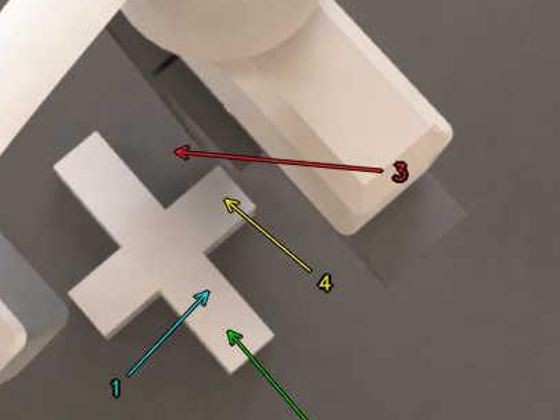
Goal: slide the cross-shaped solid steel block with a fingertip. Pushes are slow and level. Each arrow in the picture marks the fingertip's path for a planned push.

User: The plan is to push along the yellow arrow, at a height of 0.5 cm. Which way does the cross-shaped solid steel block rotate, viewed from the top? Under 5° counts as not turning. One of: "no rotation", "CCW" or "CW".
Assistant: CCW
